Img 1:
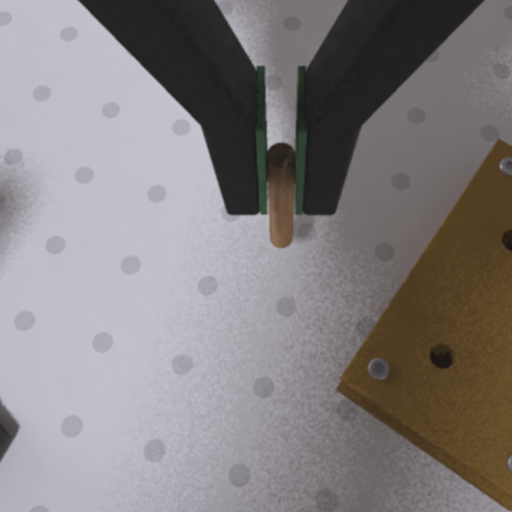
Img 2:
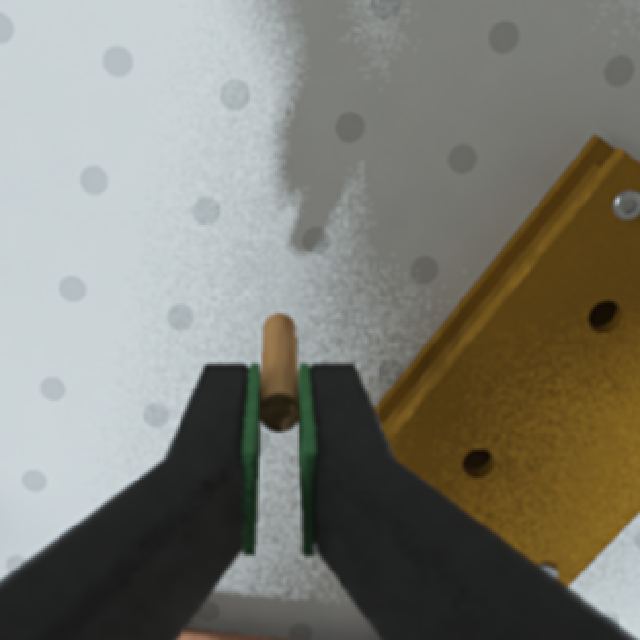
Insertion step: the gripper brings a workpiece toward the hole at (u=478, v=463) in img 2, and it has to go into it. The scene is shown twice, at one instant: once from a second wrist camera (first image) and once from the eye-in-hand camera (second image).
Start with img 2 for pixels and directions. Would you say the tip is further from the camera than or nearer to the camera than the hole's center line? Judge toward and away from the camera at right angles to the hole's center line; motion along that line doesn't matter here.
Nearer
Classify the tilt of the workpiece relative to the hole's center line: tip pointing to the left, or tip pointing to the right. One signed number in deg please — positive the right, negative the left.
-0.8
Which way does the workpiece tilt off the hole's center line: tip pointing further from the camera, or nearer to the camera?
Further
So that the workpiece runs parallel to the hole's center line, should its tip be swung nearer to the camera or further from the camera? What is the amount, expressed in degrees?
Nearer, 2.5 degrees
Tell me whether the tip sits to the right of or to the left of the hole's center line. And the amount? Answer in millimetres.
Left, 25 mm
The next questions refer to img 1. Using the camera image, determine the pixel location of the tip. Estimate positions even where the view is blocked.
(281, 237)
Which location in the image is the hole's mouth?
(442, 356)
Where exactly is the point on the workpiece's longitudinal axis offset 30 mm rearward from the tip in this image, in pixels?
(281, 172)
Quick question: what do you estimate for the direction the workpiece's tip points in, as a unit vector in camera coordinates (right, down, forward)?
[0.00, 0.46, 0.89]
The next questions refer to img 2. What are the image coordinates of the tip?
(279, 329)
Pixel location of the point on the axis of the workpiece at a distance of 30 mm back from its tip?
(279, 394)
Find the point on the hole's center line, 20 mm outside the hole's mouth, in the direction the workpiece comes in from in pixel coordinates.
(502, 522)
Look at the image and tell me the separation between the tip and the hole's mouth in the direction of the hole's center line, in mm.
4 mm
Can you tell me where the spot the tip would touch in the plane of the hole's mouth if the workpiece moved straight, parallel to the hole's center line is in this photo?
(279, 321)
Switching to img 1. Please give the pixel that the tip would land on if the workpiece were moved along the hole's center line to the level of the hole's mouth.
(281, 243)
